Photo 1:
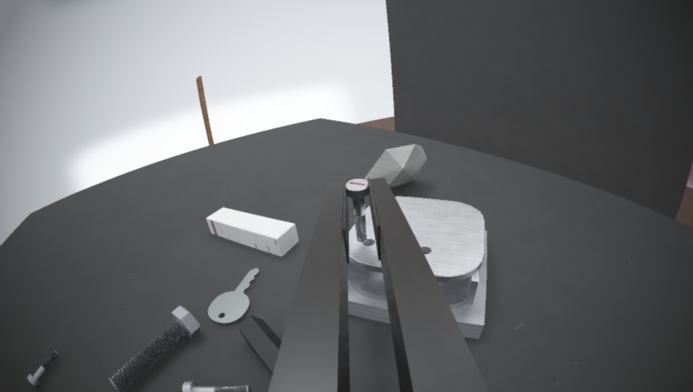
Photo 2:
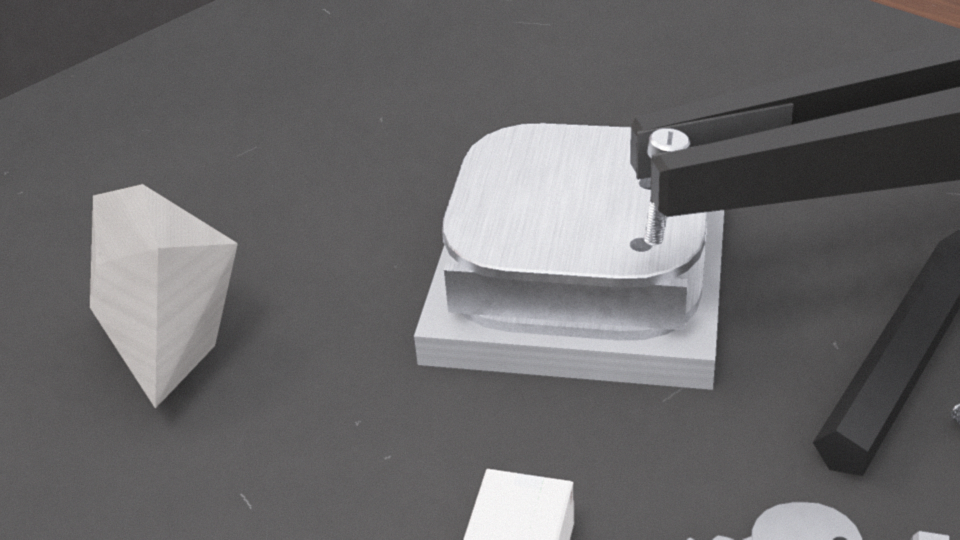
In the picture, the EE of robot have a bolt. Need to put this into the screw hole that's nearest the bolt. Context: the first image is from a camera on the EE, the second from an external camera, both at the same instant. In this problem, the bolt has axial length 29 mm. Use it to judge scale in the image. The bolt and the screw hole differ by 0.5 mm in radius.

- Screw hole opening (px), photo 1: [369, 242]
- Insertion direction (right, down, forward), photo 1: [0.09, 0.90, 0.43]
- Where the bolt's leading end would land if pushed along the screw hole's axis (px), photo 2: [653, 250]
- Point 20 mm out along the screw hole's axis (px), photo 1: [366, 204]

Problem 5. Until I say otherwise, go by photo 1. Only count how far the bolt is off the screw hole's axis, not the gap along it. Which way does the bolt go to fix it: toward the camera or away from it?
Away from the camera, 2 mm.

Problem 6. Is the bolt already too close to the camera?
Yes
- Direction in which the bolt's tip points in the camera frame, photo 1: [0.08, 0.84, 0.53]
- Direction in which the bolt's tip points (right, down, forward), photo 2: [-0.05, 0.80, 0.60]
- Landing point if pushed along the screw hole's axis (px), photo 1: [362, 245]

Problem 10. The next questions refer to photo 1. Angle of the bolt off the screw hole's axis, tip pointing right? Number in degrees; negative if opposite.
0
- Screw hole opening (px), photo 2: [641, 244]
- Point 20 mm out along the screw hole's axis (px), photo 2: [642, 179]
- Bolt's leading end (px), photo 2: [653, 239]
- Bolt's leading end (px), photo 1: [361, 239]
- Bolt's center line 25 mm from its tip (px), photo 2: [667, 154]

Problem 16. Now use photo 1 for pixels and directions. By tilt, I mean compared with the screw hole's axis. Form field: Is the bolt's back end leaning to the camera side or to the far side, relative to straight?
The back end leans 7° to the camera side.
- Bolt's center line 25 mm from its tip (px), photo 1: [357, 193]

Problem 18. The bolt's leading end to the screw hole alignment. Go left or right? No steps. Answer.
Right

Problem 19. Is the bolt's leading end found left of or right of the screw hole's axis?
Left
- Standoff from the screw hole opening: 3 mm

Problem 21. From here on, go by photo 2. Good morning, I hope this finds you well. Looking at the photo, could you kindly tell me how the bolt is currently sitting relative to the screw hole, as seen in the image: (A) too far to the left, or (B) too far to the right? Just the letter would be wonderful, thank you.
B

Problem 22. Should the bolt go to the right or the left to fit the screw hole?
It should go to the left.
